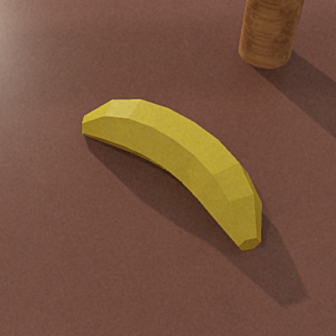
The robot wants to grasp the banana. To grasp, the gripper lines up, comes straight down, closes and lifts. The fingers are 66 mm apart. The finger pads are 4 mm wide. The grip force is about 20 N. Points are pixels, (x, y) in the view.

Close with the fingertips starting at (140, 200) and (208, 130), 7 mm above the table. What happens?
It's held firmly, and lifts cleanly.
